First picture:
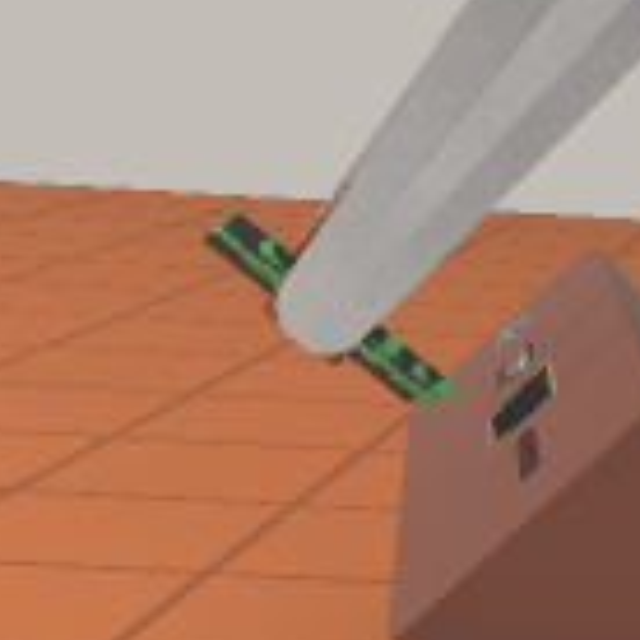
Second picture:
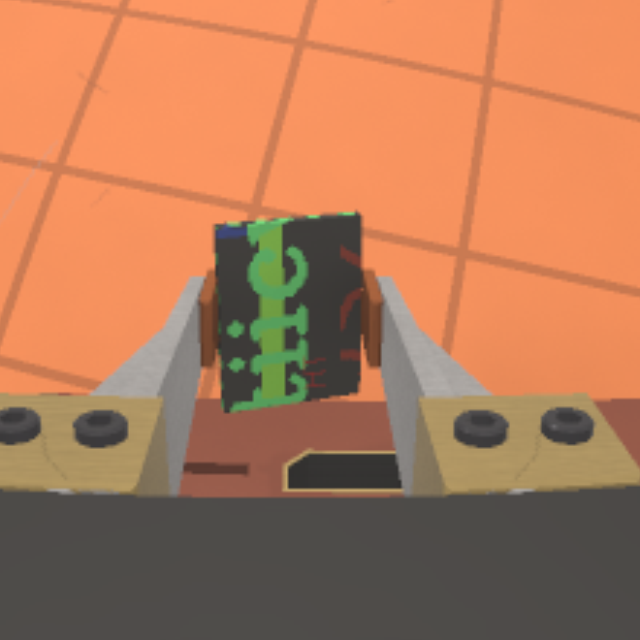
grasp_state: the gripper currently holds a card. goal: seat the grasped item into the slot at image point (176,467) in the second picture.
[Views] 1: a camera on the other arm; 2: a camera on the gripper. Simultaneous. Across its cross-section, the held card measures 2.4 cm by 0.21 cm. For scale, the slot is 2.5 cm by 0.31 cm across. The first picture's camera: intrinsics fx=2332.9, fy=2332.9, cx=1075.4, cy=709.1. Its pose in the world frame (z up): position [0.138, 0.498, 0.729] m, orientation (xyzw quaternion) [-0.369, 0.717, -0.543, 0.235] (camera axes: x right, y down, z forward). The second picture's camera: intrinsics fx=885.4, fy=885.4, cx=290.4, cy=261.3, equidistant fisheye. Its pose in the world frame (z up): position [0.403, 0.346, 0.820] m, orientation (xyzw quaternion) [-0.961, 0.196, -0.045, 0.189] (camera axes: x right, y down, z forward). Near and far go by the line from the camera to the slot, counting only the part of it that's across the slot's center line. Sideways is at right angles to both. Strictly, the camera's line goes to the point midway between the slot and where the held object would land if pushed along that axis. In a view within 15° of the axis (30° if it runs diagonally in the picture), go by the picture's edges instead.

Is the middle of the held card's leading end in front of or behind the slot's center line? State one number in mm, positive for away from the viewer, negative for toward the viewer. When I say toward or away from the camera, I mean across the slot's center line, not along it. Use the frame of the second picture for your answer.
5

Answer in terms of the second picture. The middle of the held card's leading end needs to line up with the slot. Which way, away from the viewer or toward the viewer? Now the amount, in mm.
Toward, 5 mm

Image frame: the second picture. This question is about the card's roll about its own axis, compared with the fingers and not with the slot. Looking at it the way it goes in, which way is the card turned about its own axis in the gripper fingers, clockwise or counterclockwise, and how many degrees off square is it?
17° counterclockwise

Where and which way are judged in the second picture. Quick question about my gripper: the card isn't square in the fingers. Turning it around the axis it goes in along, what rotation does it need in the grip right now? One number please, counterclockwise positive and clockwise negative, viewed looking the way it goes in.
-17°

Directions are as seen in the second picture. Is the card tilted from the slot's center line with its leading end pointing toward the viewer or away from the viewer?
Toward

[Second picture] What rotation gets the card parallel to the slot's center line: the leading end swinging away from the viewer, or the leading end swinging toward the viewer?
Away

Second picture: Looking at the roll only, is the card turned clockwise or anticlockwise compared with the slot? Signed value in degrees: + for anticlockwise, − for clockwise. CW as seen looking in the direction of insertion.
17
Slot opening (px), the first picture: (527, 452)
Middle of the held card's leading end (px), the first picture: (431, 395)
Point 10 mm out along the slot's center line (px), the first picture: (468, 392)
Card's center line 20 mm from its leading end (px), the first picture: (300, 291)
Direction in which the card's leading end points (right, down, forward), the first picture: [0.69, 0.59, 0.42]
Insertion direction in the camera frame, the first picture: [0.62, 0.68, 0.39]
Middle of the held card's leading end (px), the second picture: (291, 401)
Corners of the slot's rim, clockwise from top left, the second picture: (106, 459), (249, 464), (248, 475), (103, 469)
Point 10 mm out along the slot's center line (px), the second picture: (173, 419)
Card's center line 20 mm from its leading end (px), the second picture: (290, 290)
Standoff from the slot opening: 10 mm
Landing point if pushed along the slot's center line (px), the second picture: (290, 449)
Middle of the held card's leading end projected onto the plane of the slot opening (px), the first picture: (488, 453)
